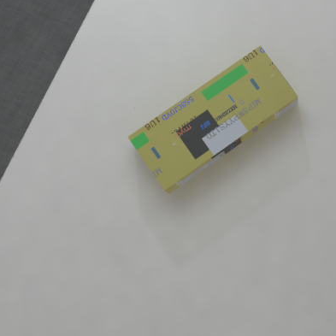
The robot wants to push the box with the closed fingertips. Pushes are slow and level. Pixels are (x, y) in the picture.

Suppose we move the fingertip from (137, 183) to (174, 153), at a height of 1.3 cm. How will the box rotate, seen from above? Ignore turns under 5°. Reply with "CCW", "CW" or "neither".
neither
